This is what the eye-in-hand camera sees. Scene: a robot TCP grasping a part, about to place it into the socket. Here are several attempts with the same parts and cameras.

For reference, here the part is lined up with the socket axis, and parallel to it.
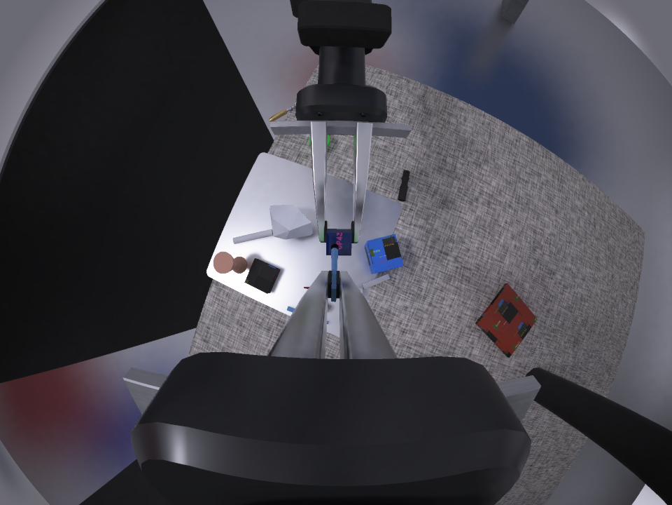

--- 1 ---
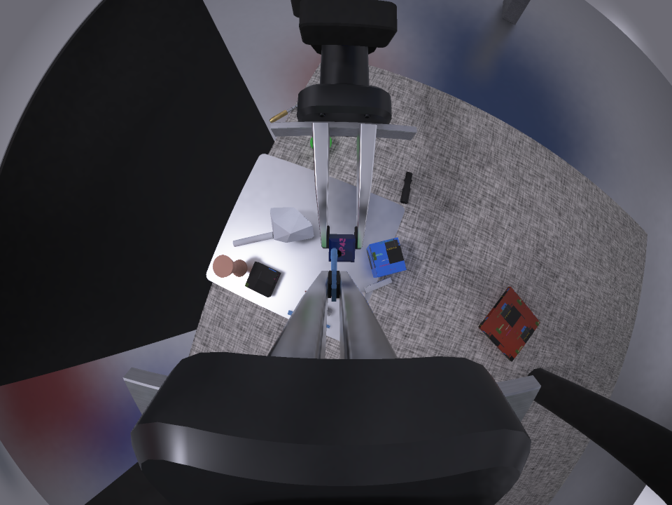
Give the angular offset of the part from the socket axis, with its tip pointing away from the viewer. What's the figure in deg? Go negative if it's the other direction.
0
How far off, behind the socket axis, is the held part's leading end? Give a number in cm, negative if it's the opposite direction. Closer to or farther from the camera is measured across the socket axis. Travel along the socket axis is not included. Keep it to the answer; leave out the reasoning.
-0.22

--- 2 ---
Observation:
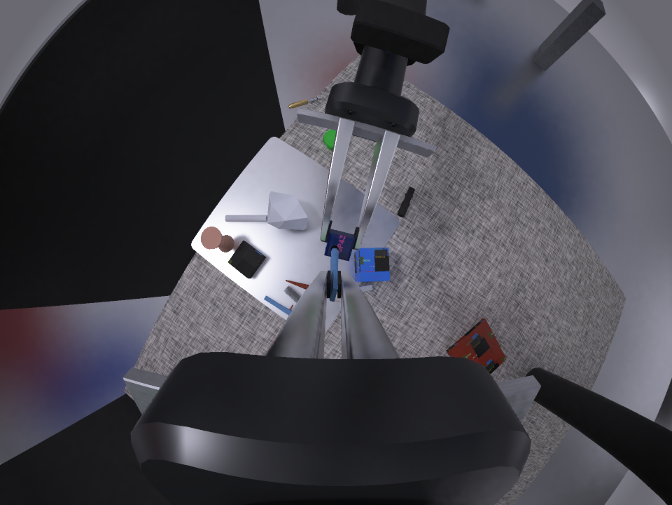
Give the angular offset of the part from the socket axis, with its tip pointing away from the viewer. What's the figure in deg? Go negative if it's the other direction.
0
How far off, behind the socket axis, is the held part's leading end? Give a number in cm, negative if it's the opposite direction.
0.02

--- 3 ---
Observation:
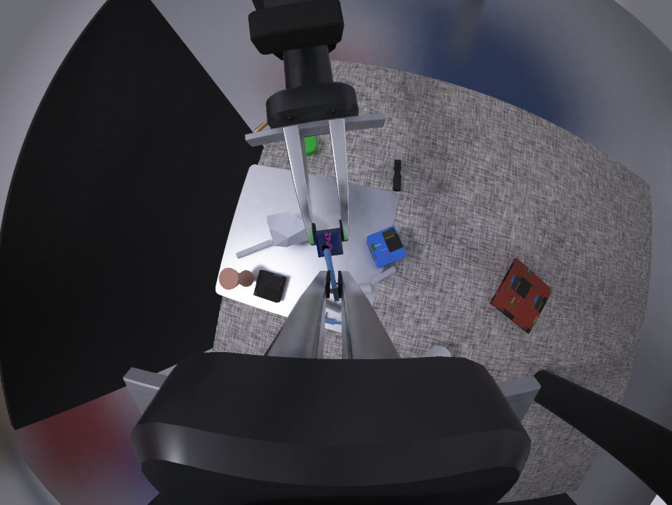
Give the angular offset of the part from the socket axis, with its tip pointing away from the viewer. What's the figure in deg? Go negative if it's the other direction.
1
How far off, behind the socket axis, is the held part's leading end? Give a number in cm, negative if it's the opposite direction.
0.00

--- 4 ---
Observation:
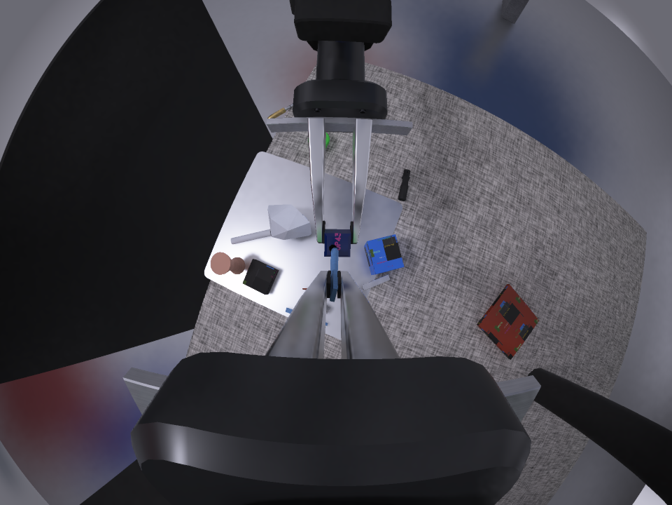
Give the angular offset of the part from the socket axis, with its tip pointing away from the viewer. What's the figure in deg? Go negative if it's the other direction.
0
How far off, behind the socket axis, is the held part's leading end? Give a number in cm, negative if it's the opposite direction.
0.15
